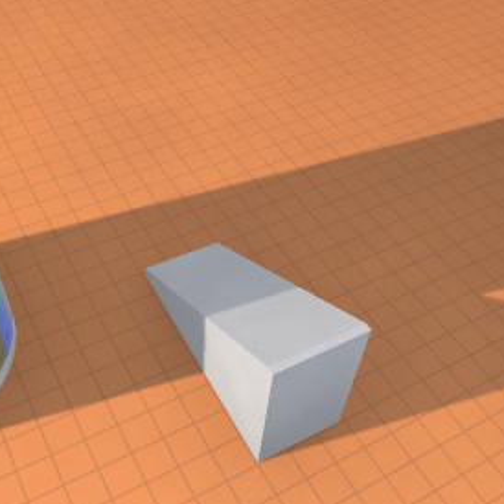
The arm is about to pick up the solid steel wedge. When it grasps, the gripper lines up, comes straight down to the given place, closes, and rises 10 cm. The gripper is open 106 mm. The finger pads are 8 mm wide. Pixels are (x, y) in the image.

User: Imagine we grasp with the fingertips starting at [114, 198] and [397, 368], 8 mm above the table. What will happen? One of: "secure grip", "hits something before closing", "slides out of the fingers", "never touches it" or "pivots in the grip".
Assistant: slides out of the fingers
